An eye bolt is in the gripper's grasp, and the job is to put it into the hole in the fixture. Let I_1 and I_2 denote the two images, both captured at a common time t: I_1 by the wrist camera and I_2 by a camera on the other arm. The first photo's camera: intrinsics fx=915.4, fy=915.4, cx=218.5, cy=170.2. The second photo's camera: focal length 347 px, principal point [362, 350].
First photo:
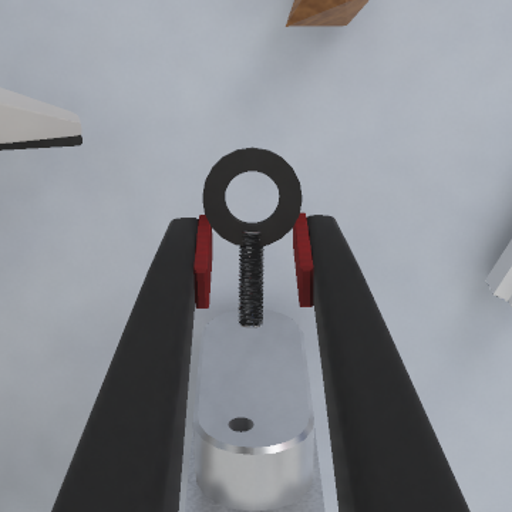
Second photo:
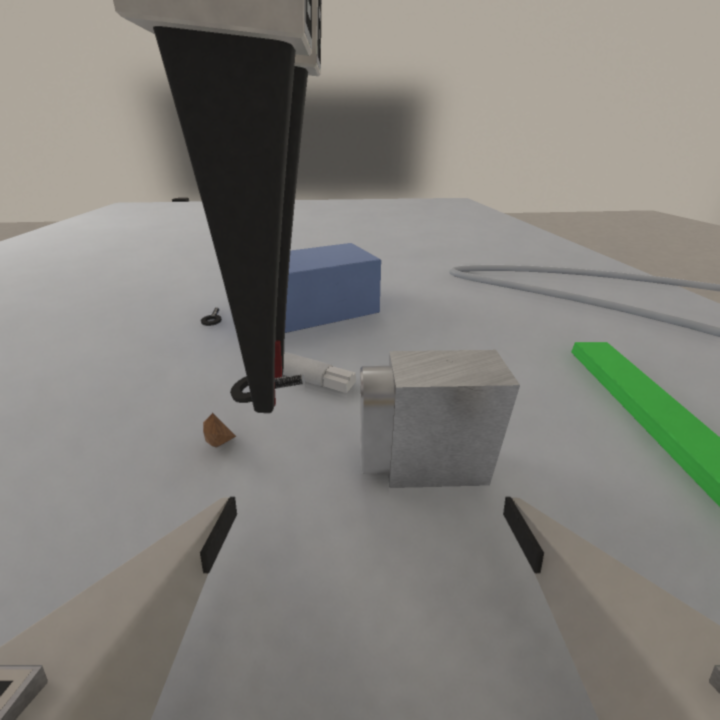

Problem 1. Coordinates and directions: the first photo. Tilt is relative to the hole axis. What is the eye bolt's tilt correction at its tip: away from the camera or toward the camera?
The tip needs 11.2° away from the camera.
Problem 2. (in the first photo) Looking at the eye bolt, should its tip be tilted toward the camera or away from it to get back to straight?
away
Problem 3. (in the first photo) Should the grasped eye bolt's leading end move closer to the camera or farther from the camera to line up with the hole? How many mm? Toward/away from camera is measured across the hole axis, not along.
4.3 mm farther
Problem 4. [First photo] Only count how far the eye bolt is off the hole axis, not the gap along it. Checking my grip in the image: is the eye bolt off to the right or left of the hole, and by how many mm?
Right, 1.8 mm
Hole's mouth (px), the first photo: [241, 424]
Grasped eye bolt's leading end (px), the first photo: [250, 324]
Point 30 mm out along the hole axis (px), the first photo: [238, 259]
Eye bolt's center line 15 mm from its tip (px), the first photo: [251, 229]
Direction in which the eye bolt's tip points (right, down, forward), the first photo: [-0.01, 0.99, 0.12]
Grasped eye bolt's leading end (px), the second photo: [303, 378]
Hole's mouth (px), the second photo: [360, 390]
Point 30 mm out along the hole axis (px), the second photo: [279, 391]
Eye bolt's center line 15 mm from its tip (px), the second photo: [264, 385]
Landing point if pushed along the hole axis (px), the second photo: [360, 378]
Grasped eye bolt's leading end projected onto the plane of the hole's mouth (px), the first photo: [251, 439]
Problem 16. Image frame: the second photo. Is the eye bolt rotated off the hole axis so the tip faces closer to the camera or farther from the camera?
Closer
